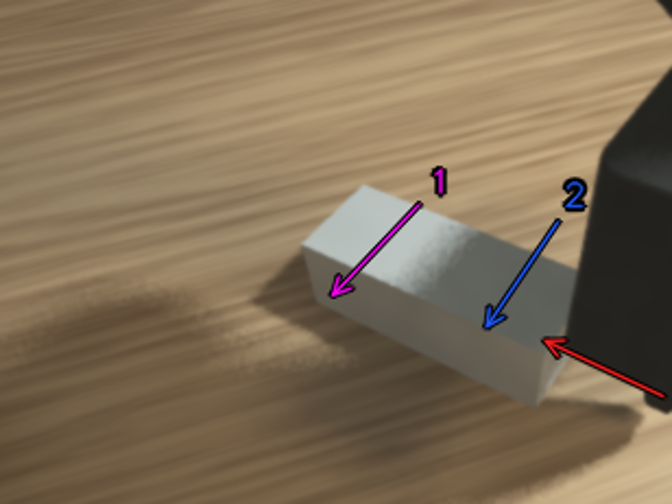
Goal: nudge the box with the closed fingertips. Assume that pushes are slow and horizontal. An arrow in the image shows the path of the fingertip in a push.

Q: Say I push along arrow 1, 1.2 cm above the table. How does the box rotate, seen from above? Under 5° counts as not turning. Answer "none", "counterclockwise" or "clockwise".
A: counterclockwise
